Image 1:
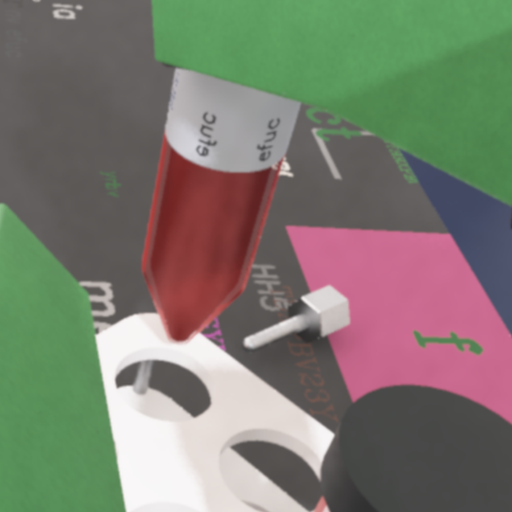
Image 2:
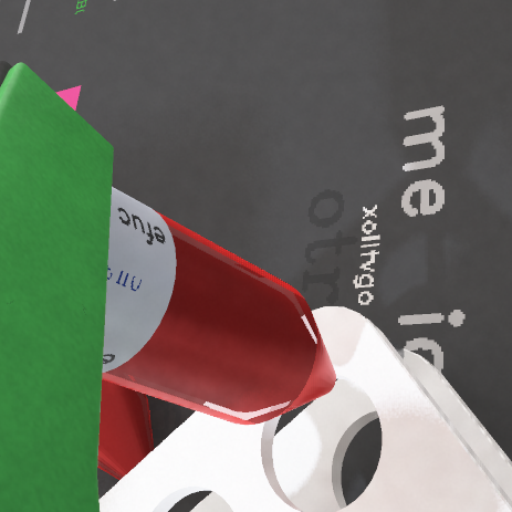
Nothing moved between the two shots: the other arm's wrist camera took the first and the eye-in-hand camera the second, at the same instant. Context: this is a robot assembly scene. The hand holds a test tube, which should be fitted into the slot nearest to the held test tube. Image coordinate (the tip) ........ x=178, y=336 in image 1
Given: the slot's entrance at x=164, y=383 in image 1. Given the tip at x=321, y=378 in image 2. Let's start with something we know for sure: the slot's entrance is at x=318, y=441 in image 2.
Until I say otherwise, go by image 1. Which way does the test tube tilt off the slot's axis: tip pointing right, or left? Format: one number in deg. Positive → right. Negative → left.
1
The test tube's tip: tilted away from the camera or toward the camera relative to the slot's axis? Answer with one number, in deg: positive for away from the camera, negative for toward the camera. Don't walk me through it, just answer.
3
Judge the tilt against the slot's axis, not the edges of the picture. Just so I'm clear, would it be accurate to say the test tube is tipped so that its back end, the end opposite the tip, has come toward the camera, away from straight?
Yes
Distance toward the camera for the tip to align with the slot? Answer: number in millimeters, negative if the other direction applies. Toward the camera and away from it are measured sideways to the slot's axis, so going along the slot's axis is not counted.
12
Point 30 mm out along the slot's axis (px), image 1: x=186, y=303
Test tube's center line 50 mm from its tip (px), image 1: x=212, y=192
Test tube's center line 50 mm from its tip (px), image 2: x=170, y=312
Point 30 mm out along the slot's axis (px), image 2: x=241, y=406
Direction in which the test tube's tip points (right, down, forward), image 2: [0.61, 0.41, 0.67]
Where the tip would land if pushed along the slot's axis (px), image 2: x=339, y=388
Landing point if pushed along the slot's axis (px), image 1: x=173, y=356
